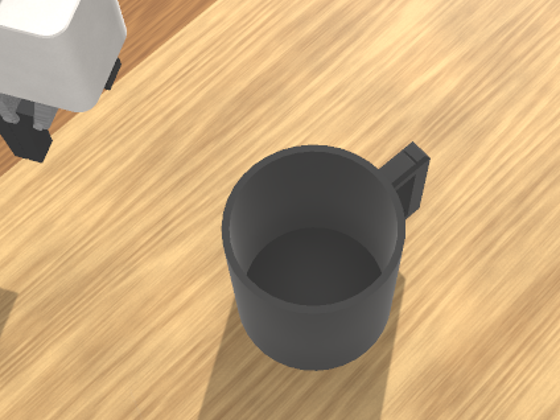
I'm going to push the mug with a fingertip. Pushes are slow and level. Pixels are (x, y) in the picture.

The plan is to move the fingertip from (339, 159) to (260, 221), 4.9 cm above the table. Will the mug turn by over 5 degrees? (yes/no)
yes
